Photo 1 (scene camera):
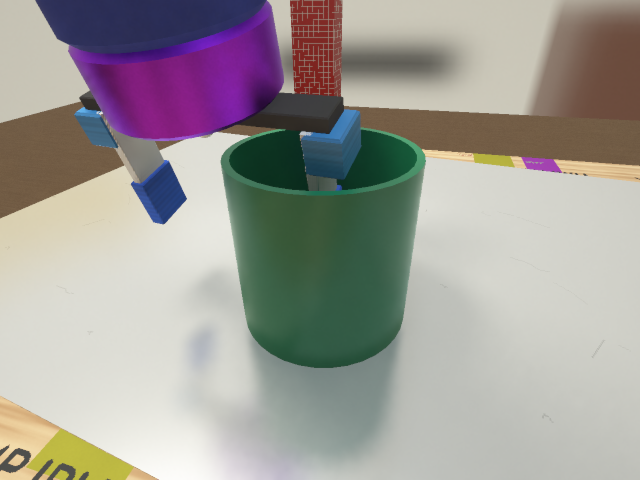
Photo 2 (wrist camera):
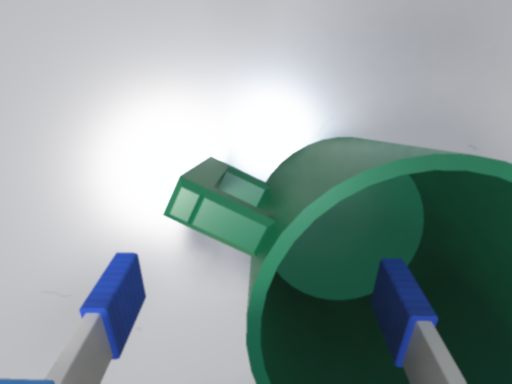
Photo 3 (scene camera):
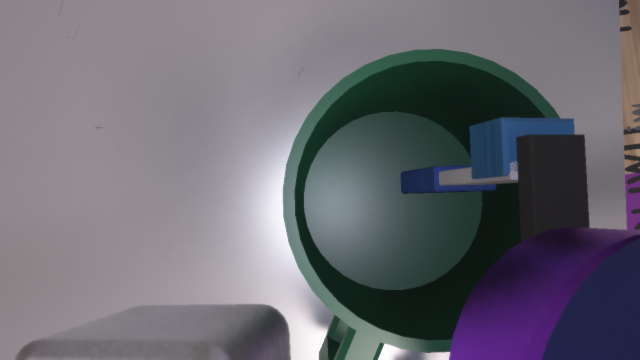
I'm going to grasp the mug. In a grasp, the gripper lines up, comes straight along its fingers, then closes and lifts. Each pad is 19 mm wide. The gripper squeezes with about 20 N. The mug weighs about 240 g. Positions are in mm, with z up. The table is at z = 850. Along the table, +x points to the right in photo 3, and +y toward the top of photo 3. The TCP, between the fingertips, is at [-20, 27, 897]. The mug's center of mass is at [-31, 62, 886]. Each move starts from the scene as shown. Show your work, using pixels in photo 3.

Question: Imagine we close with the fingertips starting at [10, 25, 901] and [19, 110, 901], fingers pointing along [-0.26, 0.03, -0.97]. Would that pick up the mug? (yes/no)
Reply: Open fingertips: [522, 320] and [541, 81]
Their height above the table: 51 mm
Way in: clear.
The fingers overlap it by 35 mm from their tips.
They meet a corner or a slope.
That's too steep for friction to hold.
Answer: no

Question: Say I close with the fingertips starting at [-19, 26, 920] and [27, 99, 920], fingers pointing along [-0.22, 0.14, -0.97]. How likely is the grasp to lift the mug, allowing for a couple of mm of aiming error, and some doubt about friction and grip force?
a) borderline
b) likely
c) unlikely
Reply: Open fingertips: [453, 329] and [595, 102]
Their height above the table: 70 mm
Way in: a finger hits the mug at [469, 346].
Answer: c
